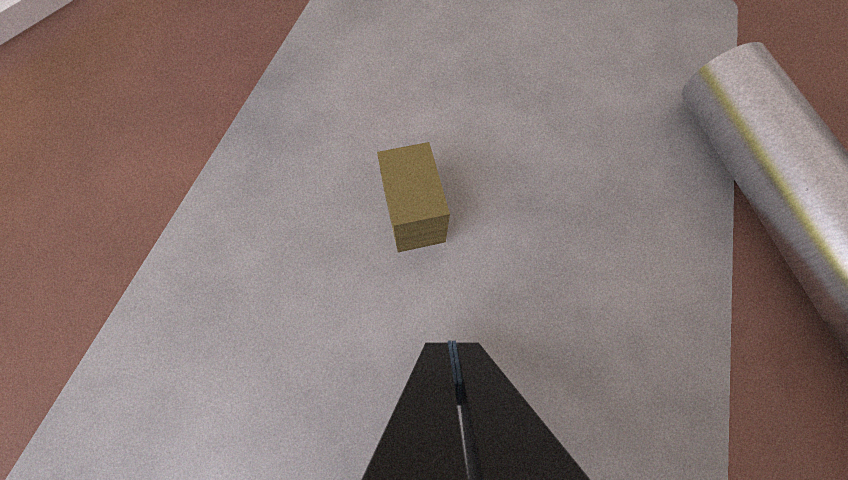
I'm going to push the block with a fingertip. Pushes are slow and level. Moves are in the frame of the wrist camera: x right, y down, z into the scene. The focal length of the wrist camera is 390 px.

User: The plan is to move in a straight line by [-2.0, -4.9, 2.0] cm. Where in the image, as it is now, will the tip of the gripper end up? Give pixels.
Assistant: [396, 208]

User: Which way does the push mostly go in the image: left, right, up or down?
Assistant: up

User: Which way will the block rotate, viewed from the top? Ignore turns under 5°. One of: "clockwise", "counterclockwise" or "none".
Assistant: clockwise
